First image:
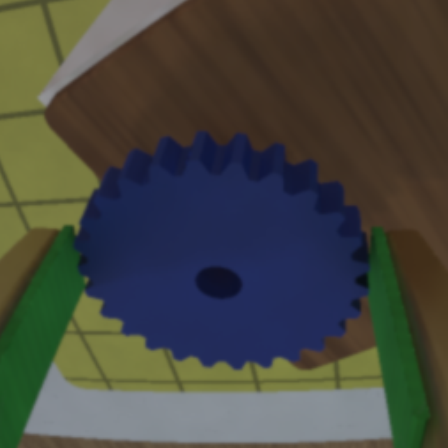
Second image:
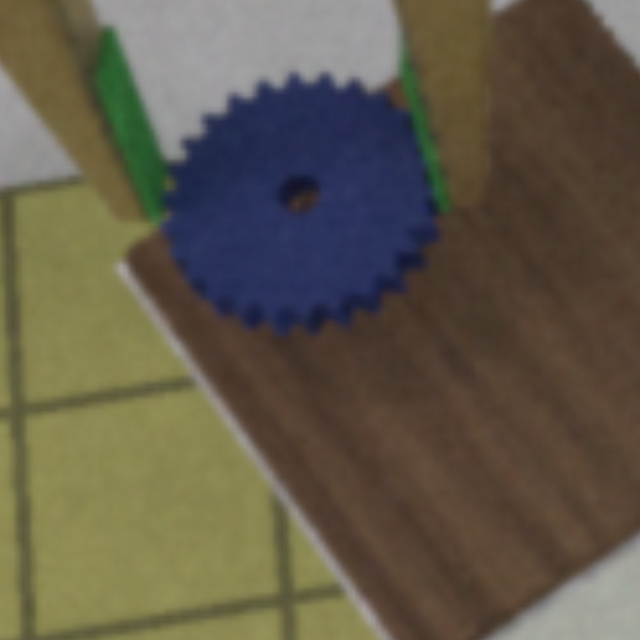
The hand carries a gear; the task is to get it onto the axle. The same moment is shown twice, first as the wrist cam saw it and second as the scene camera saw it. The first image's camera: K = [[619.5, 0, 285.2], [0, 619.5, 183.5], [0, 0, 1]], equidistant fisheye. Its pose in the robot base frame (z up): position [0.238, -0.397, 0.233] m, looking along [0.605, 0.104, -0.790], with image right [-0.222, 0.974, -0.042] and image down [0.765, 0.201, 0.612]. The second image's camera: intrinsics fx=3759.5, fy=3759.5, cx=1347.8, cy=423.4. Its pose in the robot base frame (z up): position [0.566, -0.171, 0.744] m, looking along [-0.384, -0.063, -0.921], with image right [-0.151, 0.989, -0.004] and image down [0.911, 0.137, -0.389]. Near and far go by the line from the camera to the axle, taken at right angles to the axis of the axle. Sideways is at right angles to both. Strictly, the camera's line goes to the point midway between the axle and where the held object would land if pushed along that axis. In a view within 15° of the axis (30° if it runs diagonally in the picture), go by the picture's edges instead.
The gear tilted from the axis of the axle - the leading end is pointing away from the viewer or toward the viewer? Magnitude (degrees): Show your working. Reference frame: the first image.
If it were straight, the gear would be seen about 45° from end-on
It's seen about 45° from end-on
Its tail end leans 45 - 45 = 0°
=> 0°

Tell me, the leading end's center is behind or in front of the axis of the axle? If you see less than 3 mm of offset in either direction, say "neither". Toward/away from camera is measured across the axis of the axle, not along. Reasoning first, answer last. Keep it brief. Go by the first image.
The first image: leading end at (224, 251), axle at (223, 248)
The second image: leading end at (309, 212), axle at (309, 212)
Let g be the gap along the axis, d the offset away from the first image's camera, and s the offset to the right in the first image
s ≈ 0.2 mm
In the first image it looks 0.4 mm out along the axis: 0.7 g + 0.71 d = 0.4
In the second image it looks 0.0 mm out along the axis: 0.5 g - 0.67 d - 0.54 s = 0.0
Solving: g = 0.4 mm, d = 0.2 mm
=> neither
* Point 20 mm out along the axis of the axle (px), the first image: (207, 344)
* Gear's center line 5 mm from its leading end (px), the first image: (220, 273)
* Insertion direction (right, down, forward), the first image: [0.04, -0.61, 0.79]
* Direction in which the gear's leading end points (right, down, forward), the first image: [0.04, -0.61, 0.79]
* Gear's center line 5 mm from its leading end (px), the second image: (301, 199)
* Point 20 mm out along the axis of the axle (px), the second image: (278, 160)
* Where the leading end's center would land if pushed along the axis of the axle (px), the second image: (310, 213)
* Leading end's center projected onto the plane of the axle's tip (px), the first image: (224, 249)

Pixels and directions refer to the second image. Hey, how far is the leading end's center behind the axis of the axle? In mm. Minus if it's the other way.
-0.2
